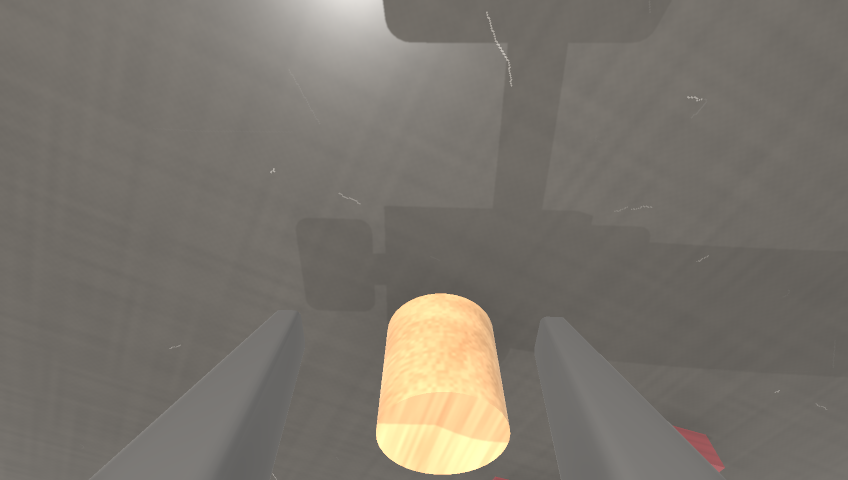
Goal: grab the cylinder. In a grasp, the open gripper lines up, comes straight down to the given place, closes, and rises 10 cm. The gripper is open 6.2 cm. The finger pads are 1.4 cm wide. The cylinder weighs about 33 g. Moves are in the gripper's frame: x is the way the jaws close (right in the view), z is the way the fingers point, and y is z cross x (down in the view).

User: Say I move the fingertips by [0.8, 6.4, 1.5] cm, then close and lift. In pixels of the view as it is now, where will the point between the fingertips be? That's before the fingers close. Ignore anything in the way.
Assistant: [439, 431]

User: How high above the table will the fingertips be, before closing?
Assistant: 2.3 cm

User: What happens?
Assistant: It slips out as the fingers close.

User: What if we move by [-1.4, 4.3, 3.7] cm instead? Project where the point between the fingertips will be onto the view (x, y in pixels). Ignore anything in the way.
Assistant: [384, 345]

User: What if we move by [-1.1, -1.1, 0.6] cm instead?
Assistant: [379, 283]

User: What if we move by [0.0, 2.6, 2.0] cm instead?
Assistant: [419, 347]

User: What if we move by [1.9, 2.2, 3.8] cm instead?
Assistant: [474, 305]

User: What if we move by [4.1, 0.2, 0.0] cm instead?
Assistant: [574, 340]

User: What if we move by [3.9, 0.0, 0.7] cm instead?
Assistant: [559, 317]
